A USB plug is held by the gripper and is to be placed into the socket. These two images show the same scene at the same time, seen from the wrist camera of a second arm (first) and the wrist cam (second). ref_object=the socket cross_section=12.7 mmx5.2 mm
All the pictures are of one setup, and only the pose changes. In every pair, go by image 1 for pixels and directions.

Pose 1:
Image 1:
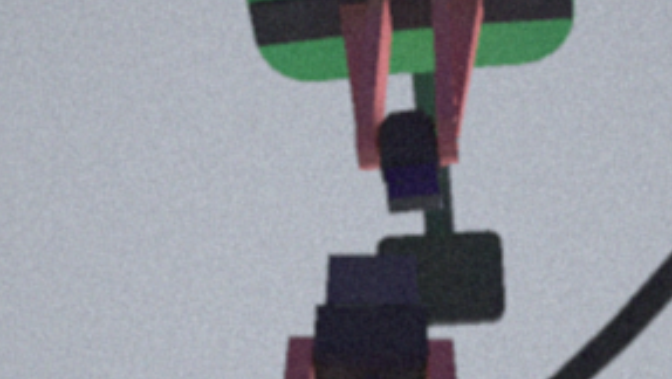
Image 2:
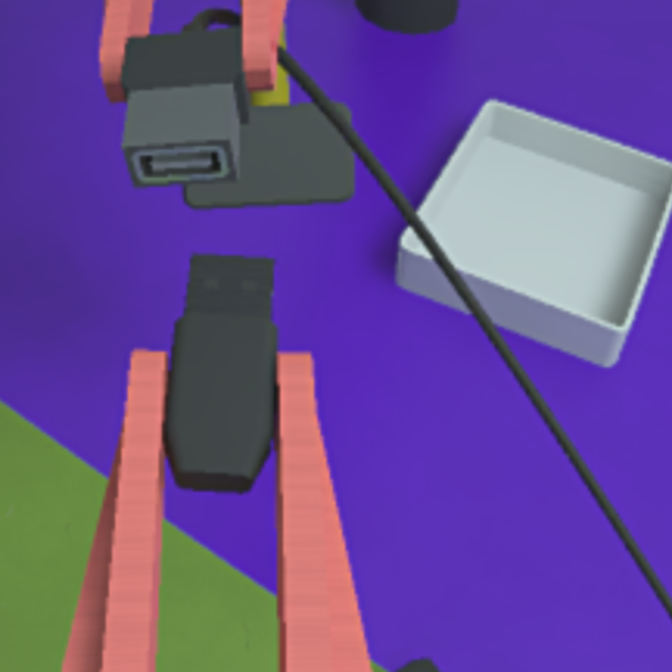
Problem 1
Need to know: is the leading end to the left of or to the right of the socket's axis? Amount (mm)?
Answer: 9.1 mm right
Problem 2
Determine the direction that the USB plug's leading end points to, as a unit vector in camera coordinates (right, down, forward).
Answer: [0.02, 0.71, -0.71]

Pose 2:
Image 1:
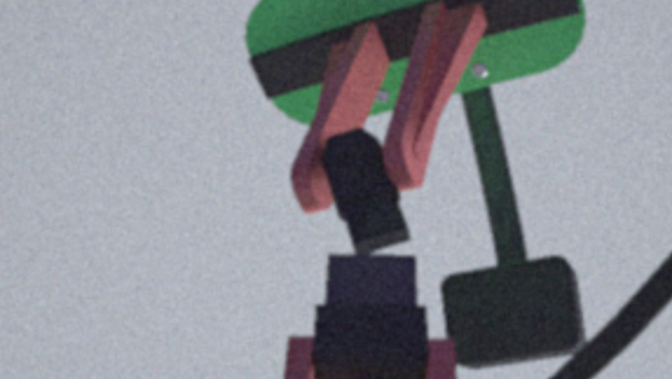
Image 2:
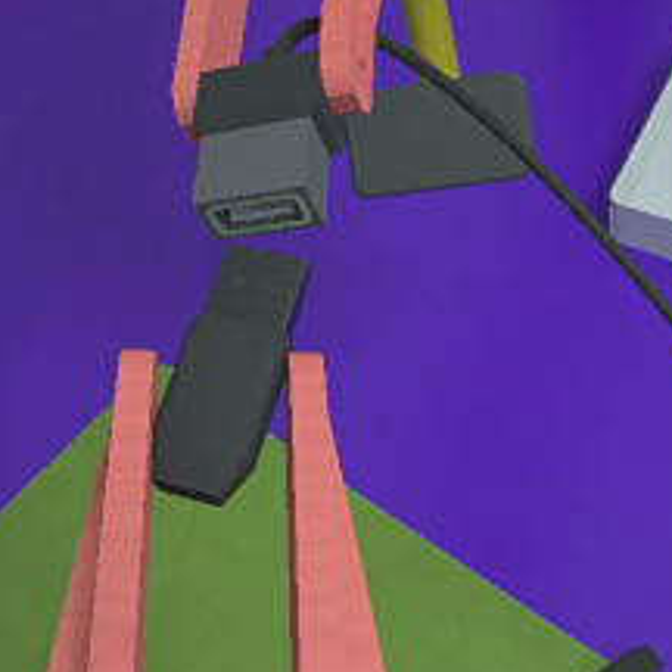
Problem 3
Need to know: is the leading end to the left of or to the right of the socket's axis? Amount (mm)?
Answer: 2.1 mm right
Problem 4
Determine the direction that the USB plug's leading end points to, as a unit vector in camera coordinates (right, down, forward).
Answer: [0.23, 0.73, -0.64]

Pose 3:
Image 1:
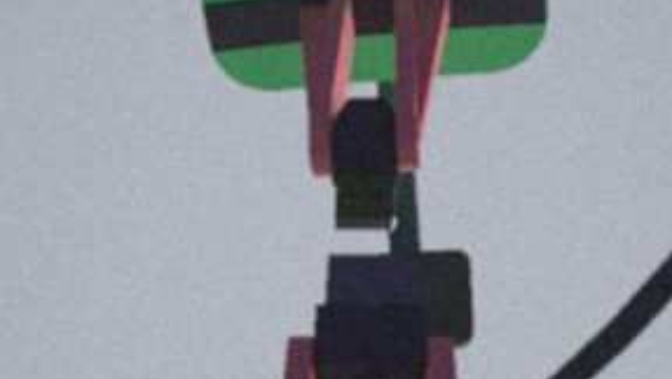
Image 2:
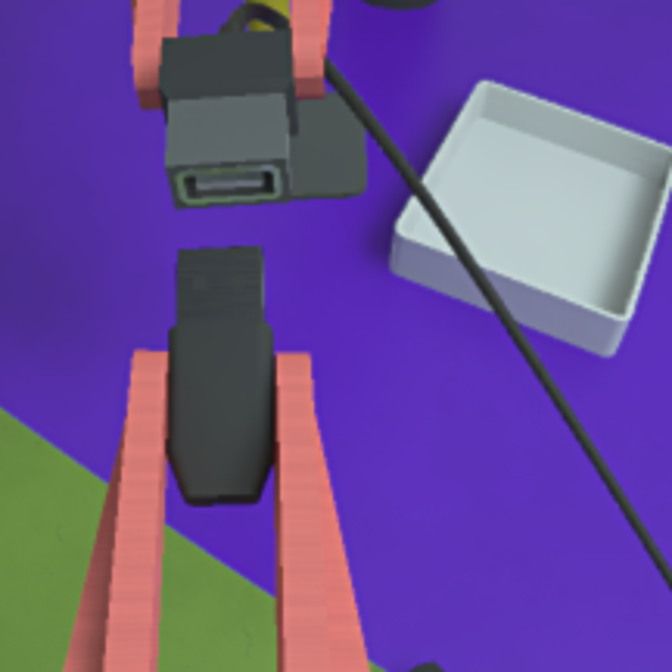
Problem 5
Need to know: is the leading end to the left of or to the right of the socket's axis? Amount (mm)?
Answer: 1.7 mm left
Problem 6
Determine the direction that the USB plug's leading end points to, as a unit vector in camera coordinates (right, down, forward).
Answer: [-0.01, 0.83, -0.56]

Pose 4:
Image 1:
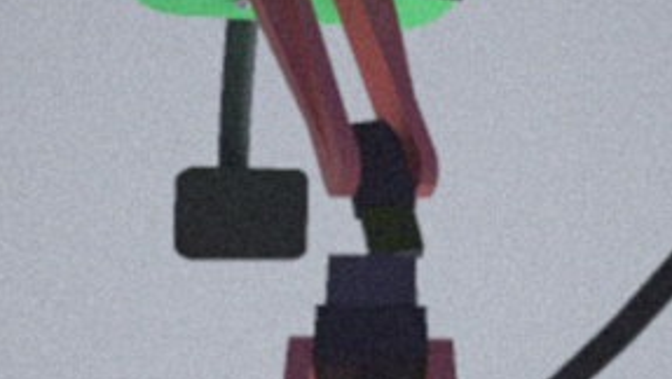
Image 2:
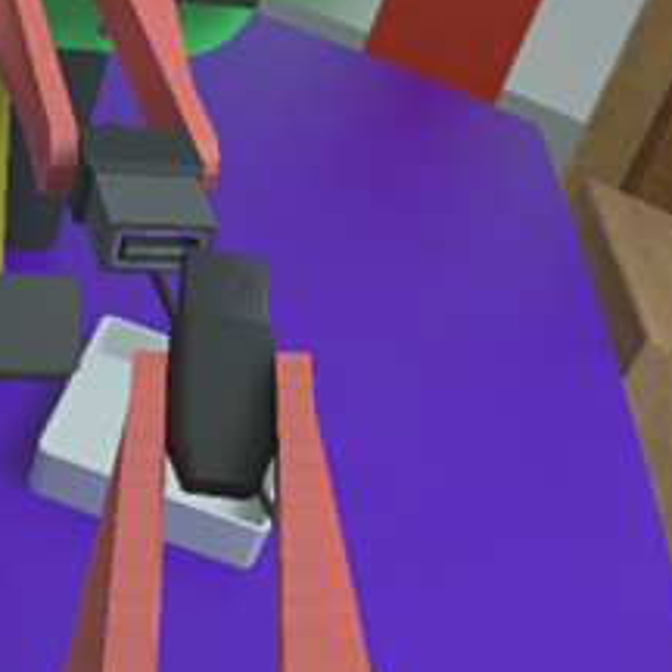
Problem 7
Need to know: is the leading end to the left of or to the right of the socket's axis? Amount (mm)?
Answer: 5.3 mm right
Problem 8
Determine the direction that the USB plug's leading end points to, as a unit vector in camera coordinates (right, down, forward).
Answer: [0.19, 0.89, -0.41]

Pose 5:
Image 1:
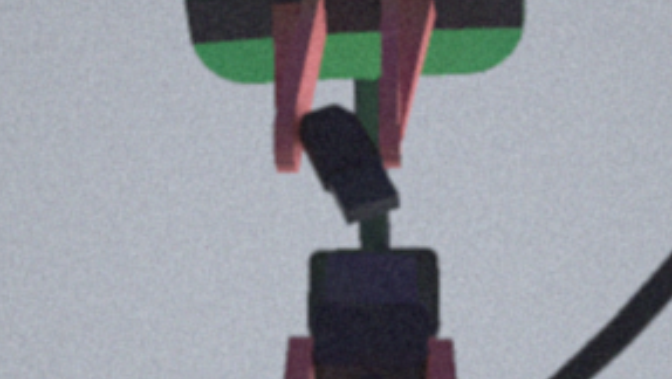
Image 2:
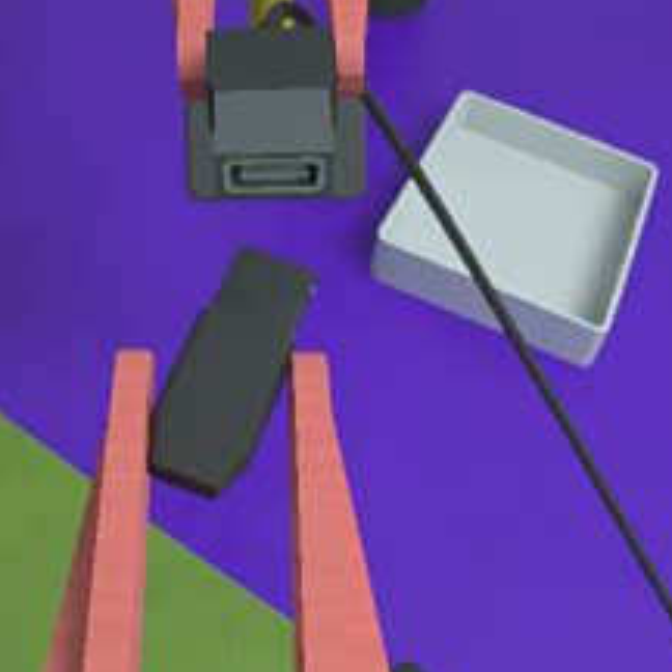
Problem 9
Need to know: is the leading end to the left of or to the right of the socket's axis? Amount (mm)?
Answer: 0.2 mm right
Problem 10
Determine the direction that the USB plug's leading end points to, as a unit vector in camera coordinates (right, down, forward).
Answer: [0.34, 0.70, -0.62]
